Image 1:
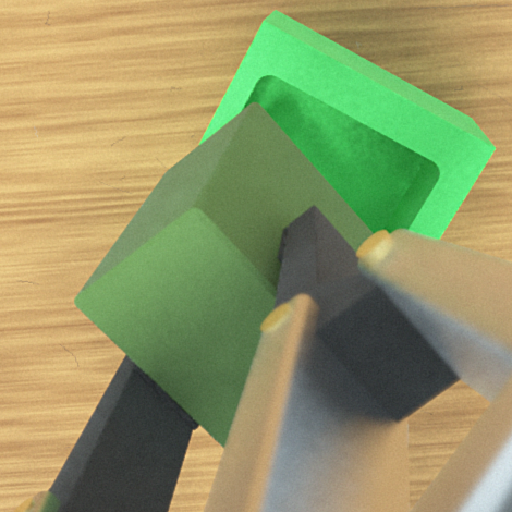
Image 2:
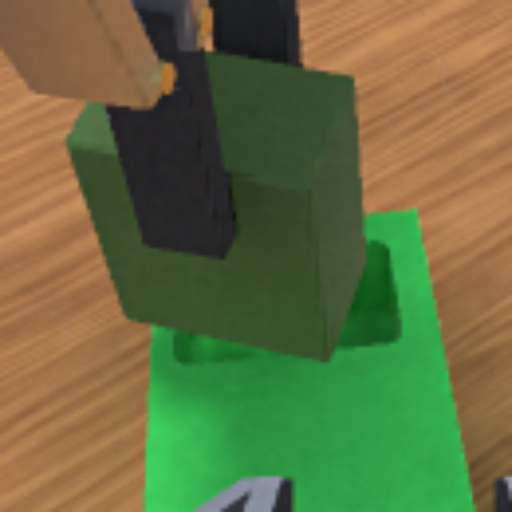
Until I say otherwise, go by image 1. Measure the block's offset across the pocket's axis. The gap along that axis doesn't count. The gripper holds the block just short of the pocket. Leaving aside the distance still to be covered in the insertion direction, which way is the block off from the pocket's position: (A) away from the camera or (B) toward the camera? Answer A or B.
A

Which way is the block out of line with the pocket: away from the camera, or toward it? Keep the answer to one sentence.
It is out of line away from the camera.

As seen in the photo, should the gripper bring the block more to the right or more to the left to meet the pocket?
It should bring it more to the right.

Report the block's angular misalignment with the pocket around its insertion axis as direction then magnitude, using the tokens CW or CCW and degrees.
CW 22

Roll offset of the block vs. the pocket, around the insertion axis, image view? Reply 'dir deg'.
cw 22

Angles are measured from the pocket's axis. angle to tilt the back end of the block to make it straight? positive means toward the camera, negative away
+8°

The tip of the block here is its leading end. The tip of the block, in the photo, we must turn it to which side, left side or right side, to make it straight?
left

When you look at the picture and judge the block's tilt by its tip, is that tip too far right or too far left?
The tip is too far right.

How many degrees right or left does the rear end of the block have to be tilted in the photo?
3° right.
